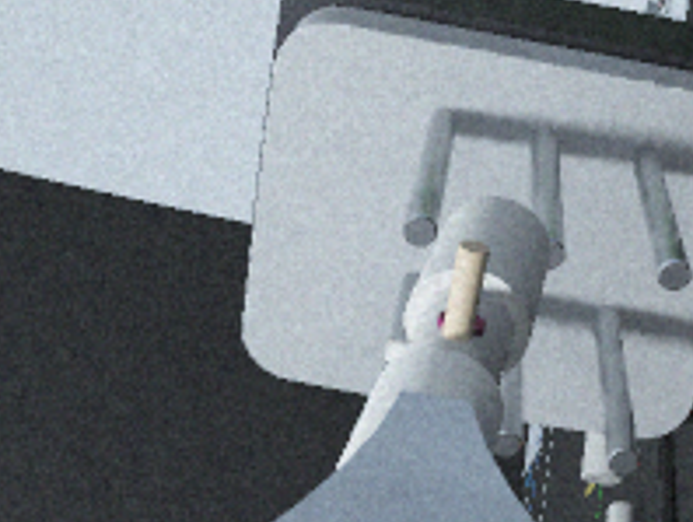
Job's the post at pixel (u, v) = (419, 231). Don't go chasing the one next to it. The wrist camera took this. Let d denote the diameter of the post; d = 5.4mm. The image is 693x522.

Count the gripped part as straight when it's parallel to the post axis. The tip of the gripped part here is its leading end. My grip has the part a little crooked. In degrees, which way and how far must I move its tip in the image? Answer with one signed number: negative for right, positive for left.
7°
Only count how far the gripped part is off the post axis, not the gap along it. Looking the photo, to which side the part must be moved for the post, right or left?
Left
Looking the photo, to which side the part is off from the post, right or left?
Right
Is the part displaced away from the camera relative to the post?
No
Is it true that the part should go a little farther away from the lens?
Yes
